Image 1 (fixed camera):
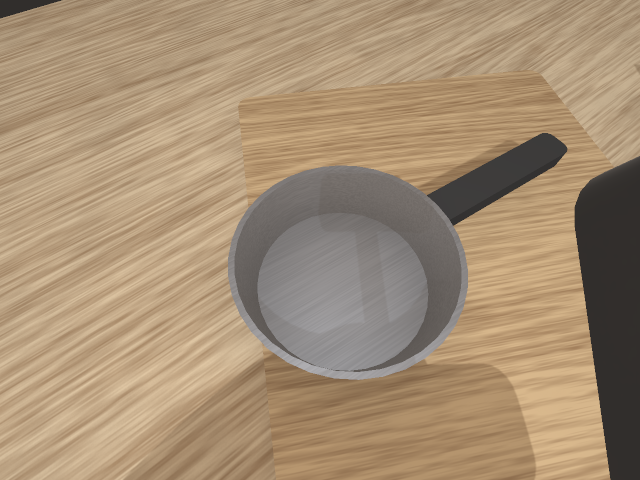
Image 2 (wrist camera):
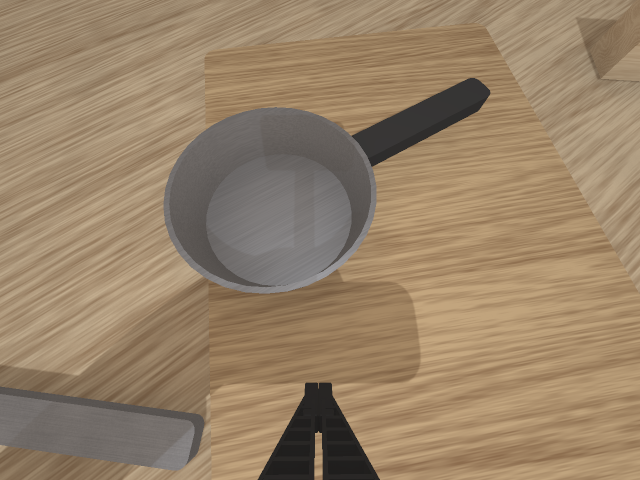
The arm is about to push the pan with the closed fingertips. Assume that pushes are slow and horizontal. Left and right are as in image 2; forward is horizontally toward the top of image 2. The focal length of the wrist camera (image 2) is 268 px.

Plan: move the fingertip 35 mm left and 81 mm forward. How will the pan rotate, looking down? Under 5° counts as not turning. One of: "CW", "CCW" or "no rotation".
CW

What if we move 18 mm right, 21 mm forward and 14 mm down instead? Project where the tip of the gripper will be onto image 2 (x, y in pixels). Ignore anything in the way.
(346, 349)

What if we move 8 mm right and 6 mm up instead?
(332, 391)

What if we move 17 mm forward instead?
(318, 356)
